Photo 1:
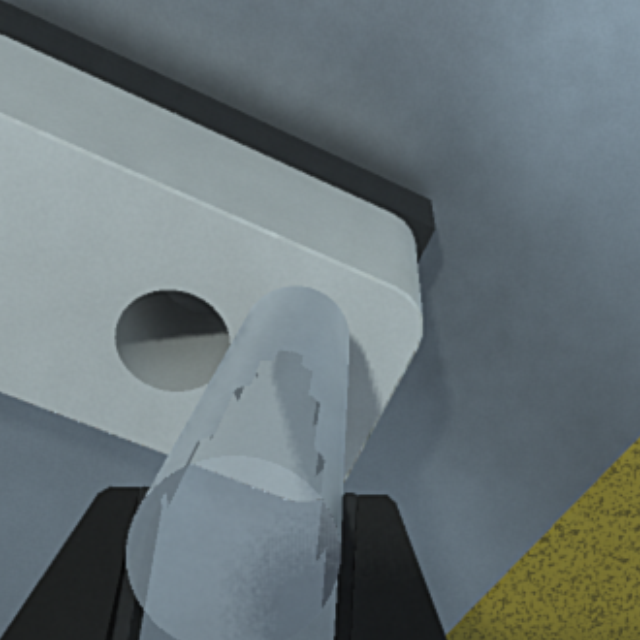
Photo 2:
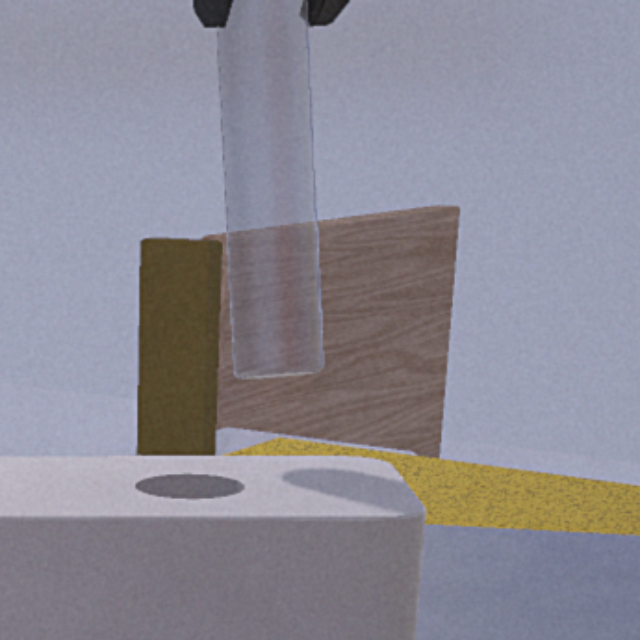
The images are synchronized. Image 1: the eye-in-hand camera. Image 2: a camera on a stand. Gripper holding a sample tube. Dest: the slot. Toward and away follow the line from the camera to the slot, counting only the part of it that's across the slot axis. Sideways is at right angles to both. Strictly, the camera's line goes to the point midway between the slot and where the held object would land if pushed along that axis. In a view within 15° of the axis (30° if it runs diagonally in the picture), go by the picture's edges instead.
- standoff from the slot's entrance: 18 mm
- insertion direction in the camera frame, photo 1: [-0.06, -0.38, 0.92]
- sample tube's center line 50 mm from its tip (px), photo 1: (267, 438)
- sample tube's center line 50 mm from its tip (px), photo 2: (265, 111)
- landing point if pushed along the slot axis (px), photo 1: (304, 294)
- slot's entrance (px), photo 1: (172, 341)
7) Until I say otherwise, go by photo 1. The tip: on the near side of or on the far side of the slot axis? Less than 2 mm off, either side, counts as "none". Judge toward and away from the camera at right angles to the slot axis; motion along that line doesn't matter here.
near side
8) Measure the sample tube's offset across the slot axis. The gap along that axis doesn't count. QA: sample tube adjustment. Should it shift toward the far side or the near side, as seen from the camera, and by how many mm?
Far side, 17 mm
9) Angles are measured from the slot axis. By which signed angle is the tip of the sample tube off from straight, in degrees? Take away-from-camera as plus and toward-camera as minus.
+12.2°
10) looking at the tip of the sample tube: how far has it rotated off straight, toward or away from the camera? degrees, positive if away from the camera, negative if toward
+12.2°
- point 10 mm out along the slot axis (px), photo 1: (161, 367)
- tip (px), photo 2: (278, 375)
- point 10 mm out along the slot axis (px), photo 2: (191, 433)
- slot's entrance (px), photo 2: (189, 486)
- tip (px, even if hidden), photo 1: (296, 337)
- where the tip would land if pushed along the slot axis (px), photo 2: (274, 464)
